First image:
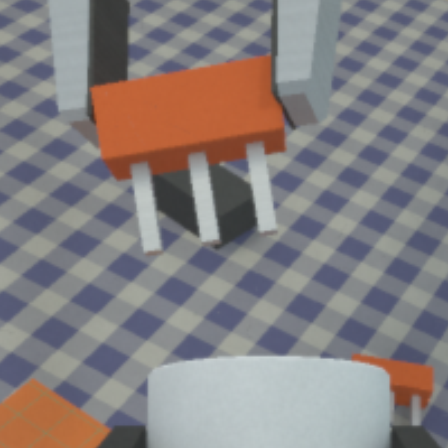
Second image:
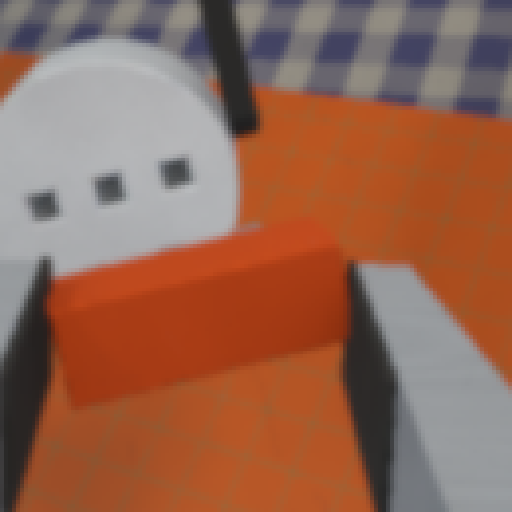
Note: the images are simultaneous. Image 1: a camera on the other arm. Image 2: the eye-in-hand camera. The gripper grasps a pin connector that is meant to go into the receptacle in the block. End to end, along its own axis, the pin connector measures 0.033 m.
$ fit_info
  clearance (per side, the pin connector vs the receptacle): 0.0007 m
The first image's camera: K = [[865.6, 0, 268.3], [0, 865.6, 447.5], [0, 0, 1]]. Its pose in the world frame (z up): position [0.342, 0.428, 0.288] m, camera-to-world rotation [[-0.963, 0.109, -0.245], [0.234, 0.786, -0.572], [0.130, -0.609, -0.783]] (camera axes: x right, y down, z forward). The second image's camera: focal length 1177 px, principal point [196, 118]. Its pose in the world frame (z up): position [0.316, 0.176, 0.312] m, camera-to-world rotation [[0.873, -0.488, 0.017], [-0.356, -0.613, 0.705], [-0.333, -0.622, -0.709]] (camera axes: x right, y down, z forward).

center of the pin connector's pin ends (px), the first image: [211, 242]
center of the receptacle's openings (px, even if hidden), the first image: [263, 375]
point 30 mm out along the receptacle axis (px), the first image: [263, 227]
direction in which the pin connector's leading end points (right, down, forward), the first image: [0.16, 0.99, -0.03]
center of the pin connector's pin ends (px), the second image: [173, 256]
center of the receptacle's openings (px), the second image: [109, 192]
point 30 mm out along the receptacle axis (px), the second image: [94, 247]
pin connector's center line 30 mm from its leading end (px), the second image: [202, 317]
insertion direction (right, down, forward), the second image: [0.00, -0.22, 0.98]
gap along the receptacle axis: 28 mm
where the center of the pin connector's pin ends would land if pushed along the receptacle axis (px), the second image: [176, 203]
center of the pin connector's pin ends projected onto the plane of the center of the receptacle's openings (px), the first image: [210, 379]
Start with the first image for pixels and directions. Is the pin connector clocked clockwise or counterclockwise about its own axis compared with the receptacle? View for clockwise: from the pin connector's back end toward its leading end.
clockwise
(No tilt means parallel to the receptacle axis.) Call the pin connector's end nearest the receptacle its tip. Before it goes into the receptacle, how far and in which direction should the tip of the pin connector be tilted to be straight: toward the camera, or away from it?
2° toward the camera
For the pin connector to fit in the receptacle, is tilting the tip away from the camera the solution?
No
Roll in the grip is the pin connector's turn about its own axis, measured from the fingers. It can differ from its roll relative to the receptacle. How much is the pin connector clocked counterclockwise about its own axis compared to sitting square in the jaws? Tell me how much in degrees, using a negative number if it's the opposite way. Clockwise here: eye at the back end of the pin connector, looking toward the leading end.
13
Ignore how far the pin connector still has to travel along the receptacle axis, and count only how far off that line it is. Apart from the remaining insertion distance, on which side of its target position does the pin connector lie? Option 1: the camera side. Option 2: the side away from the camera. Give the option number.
2
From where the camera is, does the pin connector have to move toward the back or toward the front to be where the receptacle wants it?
front
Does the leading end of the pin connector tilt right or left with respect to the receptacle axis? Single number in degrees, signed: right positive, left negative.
9
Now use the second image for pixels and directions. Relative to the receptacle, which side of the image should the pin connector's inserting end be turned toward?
Right
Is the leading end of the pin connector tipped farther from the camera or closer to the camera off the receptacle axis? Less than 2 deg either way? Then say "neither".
farther
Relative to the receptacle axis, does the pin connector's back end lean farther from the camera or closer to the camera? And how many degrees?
closer, 6 deg
